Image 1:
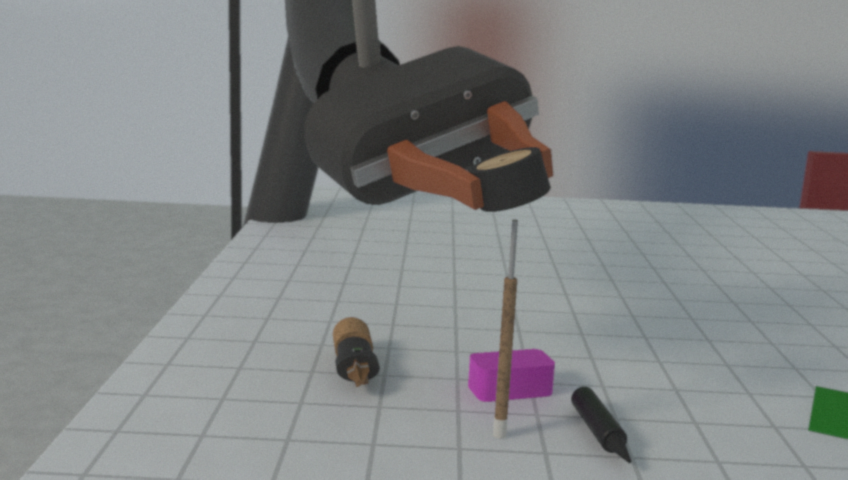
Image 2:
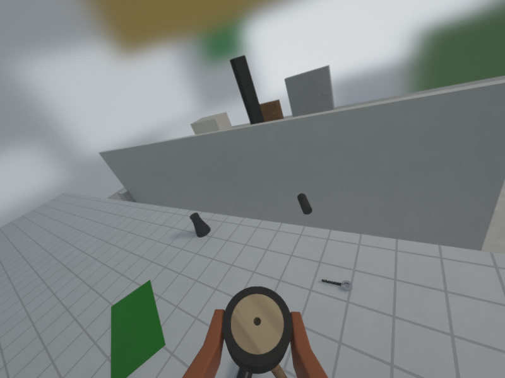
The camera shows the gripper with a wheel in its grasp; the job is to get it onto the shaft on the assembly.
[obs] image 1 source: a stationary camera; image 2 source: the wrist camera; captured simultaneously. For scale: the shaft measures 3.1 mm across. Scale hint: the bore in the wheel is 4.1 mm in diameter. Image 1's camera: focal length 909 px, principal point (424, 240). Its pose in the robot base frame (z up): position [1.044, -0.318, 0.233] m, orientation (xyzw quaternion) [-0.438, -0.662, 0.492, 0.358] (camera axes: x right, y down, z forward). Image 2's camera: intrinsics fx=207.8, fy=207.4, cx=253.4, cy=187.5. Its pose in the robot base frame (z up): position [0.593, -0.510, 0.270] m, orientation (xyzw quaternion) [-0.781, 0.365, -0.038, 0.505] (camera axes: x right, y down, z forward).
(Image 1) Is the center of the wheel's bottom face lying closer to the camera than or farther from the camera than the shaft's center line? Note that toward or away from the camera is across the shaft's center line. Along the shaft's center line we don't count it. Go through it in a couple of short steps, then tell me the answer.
Image 1: leading end at (515, 199), shaft at (515, 220)
Image 2: leading end at (257, 333), shaft at (260, 345)
Let g be the gap along the axis, d the offset away from image 1's camera, and s the offset to the right in image 1
s ≈ -0.5 mm
In image 1 it looks 10.9 mm out along the axis: 0.97 g + 0.23 d = 10.9
In image 2 it looks 2.3 mm across the axis (right is positive): -0.94 d - 0.33 s = 2.3
Solving: g = 11.8 mm, d = -2.3 mm
Final answer: Closer
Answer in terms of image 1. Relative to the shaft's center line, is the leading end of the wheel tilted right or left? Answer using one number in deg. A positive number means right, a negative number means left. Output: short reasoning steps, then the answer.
Leading end at (515, 199)
20 mm back along its center line: (504, 162)
If it were straight, that would be at (518, 160)
The difference has a component of 13.7 px left
At about 1.98 px/mm, that's 13.7 / 1.98 = 6.9 mm
Its rear end leans asin(6.9 / 20) = 20° that way, so its leading end points right
Final answer: +20
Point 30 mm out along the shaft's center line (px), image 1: (519, 163)
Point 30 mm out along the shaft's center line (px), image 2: (244, 321)
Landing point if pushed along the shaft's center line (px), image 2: (262, 341)
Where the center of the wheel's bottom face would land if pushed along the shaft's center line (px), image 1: (514, 221)
